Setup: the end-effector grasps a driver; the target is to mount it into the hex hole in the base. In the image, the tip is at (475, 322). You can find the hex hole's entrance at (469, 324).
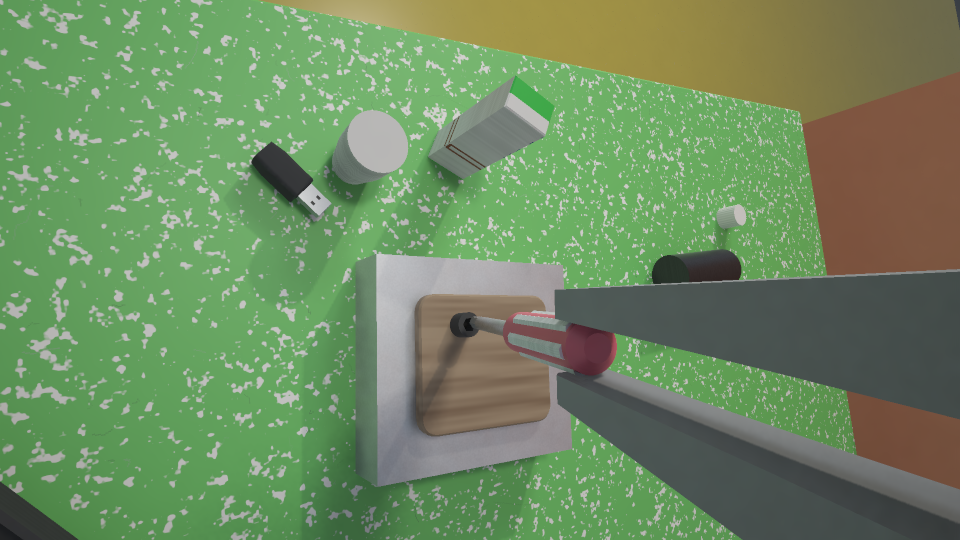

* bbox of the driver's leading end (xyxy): [469, 316, 481, 327]
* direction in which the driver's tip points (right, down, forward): [-0.25, 0.05, 0.97]
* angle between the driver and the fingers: 7°
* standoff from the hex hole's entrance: 3.5 mm
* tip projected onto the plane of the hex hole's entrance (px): (471, 322)
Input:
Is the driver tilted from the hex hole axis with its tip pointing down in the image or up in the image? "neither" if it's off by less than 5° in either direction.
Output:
neither
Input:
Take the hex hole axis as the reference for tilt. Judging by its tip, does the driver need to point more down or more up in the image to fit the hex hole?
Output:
down
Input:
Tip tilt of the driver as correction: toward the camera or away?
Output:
As correction, the tip should be tilted 18° toward the camera.
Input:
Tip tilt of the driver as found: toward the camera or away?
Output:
As found, the tip is tilted 18° away from the camera.
